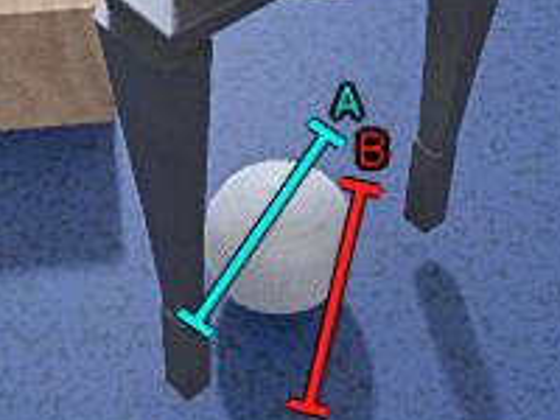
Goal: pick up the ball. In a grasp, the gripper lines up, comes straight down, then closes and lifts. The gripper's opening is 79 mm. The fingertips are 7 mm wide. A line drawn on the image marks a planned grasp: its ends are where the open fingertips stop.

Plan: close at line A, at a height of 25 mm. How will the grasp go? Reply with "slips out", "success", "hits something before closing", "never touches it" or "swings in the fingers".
success
